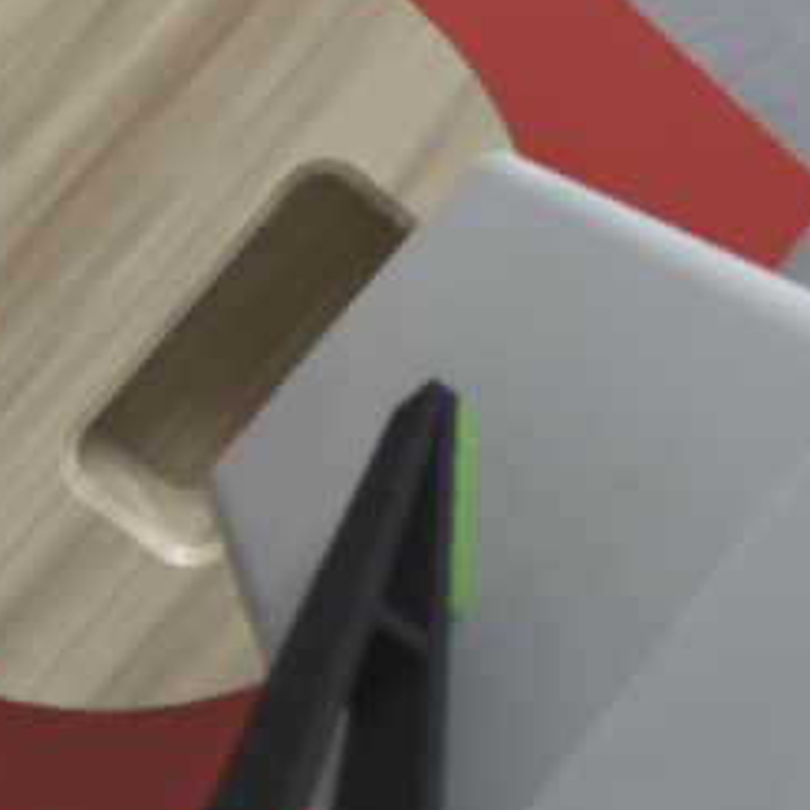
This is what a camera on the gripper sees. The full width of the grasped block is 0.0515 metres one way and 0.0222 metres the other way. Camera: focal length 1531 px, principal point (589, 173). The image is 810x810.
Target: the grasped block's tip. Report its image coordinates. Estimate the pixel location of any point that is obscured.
(416, 370)

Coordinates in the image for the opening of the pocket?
(261, 362)

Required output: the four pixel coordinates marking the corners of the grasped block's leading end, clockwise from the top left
(494, 135), (627, 256), (340, 603), (187, 495)

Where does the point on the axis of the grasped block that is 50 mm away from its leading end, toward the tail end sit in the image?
(563, 533)

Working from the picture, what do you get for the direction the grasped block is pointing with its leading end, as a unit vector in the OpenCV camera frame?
[-0.35, -0.15, 0.92]

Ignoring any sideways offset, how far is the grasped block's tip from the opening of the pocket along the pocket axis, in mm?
Hard to tell when looking along the axis: about 34 to 56 mm. A look from the side would help.

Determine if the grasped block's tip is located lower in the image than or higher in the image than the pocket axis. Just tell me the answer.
Higher

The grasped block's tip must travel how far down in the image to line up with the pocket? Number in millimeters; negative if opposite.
+5.9

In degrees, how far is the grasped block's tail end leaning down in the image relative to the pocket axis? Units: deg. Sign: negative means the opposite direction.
+5

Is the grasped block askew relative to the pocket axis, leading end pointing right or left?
Left

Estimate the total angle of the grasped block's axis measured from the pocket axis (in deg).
7°
